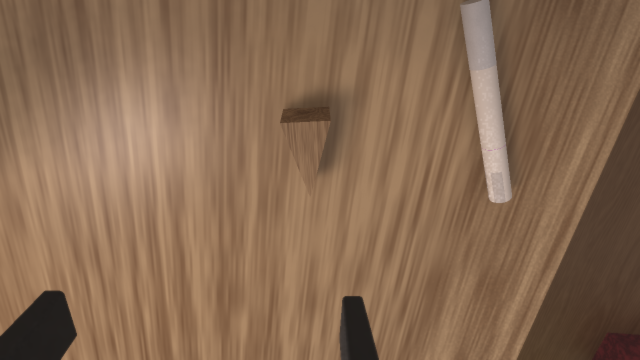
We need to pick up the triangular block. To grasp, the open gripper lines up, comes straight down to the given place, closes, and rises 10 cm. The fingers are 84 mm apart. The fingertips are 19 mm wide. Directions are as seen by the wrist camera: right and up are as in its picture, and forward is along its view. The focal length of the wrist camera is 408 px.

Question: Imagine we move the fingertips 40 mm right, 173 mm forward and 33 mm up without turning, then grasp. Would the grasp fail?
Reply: Yes.
